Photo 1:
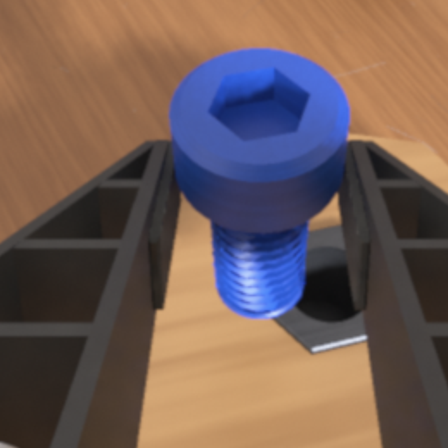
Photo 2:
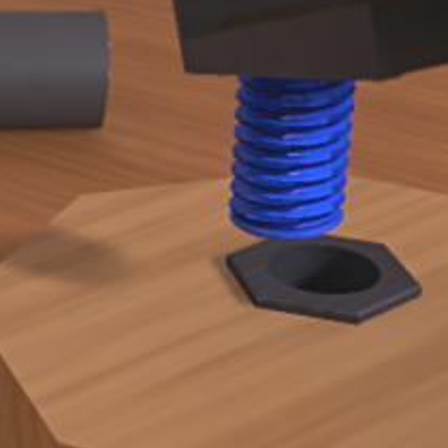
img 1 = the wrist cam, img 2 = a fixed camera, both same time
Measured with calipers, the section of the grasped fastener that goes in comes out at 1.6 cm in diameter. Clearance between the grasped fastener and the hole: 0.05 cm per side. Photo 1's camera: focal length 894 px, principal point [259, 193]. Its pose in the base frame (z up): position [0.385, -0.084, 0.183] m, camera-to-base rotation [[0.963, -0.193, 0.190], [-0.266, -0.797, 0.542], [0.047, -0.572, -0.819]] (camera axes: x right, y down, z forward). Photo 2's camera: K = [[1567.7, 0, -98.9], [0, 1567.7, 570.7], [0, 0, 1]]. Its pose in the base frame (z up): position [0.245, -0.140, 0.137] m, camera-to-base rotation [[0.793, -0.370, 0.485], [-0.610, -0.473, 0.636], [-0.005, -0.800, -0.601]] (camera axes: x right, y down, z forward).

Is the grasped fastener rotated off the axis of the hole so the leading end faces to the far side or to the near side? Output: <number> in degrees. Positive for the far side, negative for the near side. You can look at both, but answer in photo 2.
0
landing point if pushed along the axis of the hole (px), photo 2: [271, 308]
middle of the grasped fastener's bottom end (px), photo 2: [285, 218]
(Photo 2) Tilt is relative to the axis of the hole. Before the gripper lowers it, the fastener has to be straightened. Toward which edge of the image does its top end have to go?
Right
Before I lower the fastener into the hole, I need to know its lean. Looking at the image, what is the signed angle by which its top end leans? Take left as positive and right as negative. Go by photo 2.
4°
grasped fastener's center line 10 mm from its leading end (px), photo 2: [290, 149]
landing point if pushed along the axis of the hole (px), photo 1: [256, 318]
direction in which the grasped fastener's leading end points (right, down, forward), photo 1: [0.00, 0.61, 0.79]
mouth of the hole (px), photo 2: [323, 268]
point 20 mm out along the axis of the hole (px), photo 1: [341, 227]
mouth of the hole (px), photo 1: [328, 283]
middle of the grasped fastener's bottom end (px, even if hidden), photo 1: [259, 282]
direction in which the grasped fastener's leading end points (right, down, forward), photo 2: [0.07, 0.81, 0.58]
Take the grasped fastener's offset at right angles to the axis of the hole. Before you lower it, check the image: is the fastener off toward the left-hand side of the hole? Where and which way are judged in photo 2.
Yes
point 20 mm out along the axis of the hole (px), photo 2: [345, 141]
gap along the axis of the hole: 13.8 mm
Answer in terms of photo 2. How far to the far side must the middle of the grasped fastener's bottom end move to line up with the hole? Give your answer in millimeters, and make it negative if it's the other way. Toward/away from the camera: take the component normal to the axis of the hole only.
+14.9
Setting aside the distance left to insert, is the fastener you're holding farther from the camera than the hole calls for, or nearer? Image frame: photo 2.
Nearer
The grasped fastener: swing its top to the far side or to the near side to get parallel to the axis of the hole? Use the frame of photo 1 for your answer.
near side
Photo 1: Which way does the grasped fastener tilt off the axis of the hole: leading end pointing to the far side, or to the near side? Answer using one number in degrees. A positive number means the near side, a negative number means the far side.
+2
